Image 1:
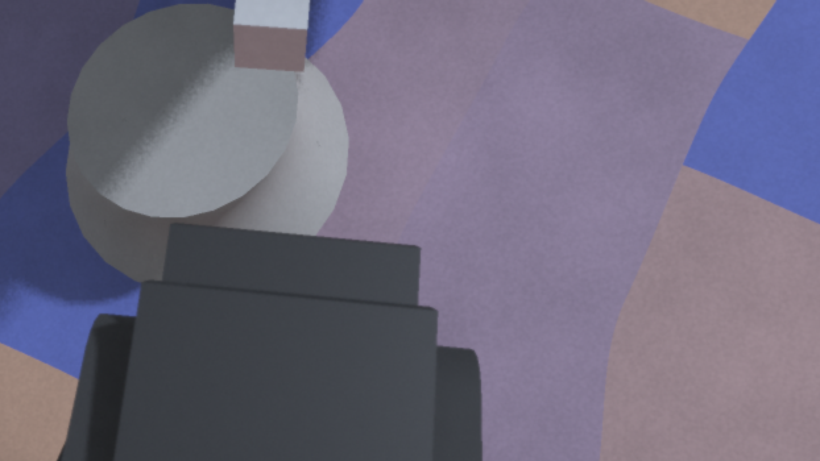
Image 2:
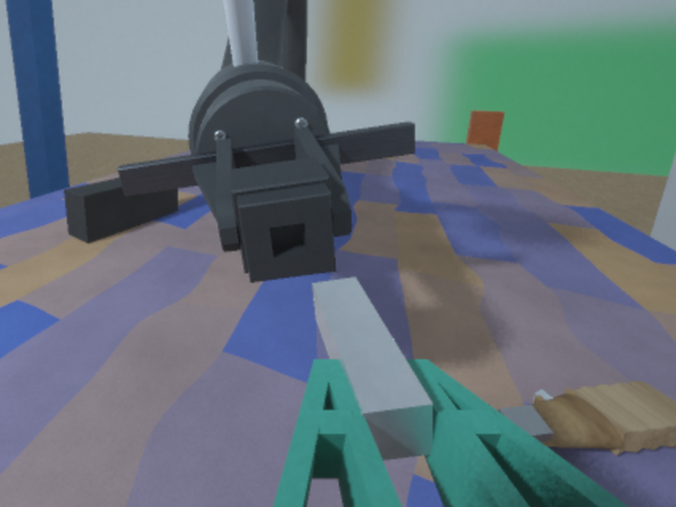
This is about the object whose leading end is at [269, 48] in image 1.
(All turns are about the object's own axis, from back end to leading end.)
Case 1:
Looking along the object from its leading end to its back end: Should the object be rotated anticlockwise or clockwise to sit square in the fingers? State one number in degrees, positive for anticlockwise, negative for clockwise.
+8.7
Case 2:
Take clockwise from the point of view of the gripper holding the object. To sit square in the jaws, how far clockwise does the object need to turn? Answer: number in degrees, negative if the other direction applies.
+8.7
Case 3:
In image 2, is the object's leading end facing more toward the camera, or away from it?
Away
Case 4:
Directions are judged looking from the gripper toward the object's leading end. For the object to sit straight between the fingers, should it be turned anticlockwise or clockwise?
Clockwise
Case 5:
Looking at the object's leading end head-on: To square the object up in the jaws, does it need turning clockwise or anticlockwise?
Anticlockwise
